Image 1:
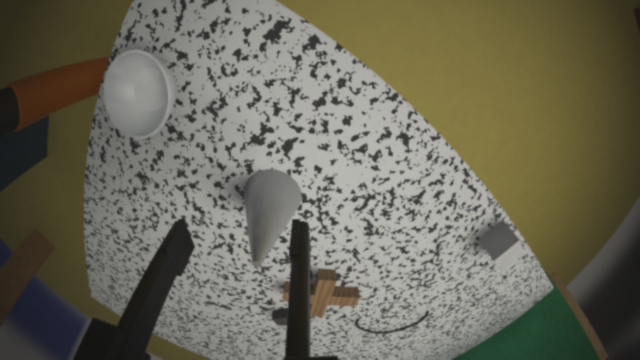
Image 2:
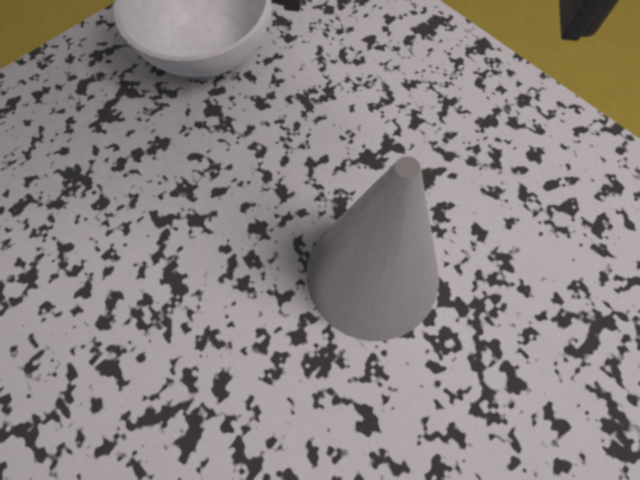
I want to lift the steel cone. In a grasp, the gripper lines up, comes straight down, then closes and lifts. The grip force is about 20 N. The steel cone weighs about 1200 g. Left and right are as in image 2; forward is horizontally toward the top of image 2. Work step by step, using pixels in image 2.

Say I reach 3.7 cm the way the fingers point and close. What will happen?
Open fingertips: [311, 70] and [508, 93]
Their height above the table: 8.8 cm
Way in: clear.
Between the pads: nothing. They close 2.9 cm to the side of it.
Answer: The fingers miss it, and close on air.
